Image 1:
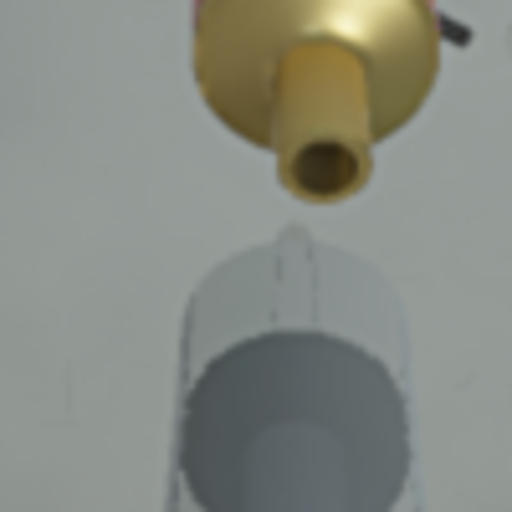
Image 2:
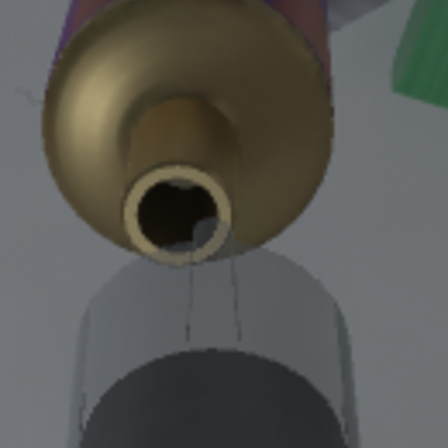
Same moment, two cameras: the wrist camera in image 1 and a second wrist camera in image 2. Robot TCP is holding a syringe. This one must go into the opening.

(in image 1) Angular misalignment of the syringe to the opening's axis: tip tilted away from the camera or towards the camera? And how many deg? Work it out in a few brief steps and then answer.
Tip at [295, 236]
30 mm back along its center line: [295, 405]
If it were straight, that would be at [305, 438]
The difference has a component of 31.4 px towards the camera
At about 7.85 px/mm, that's 31.4 / 7.85 = 4.0 mm
Its back end leans asin(4.0 / 30) = 8° that way, so its tip points away from the camera
So: Away, 8°

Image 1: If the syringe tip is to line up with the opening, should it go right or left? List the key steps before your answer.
Tip at [295, 236], opening at [324, 168]
Gap along the axis ≈ 9.1 mm
Pushed straight in, it lands at [292, 184]
Its miss has a component of 32.7 px left
Scale that way ≈ 9.15 px/mm
Offset = 32.7 / 9.15 = 3.6 mm
So: Right

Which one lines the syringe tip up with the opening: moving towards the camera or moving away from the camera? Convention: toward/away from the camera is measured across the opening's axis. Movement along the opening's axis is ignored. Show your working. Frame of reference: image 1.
Image 1: tip at [295, 236], opening at [324, 168]
Image 2: tip at [212, 234], opening at [177, 215]
Let g be the gap along the axis, d the offset away from image 1's camera, and s the offset to the right in image 1
s ≈ -3.6 mm
In image 1 it looks 6.9 mm out along the axis: 0.59 g + 0.8 d + 0.01 s = 6.9
In image 2 it looks 1.3 mm out along the axis: 0.39 g - 0.91 d + 0.15 s = 1.3
Solving: g = 9.2 mm, d = 1.9 mm
So: Towards
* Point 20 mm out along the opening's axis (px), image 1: [333, 286]
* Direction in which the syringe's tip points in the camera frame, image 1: [0.01, -0.49, 0.87]
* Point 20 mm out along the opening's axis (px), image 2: [167, 309]
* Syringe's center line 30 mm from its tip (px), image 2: [213, 439]
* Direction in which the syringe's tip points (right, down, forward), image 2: [0.01, -0.49, 0.87]
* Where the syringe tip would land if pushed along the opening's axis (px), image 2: [215, 194]

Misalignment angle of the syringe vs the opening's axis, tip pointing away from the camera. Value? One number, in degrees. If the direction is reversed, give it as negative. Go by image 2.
-7

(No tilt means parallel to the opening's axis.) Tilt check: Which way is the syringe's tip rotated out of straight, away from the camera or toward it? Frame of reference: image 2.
The tip is rotated 7° toward the camera.
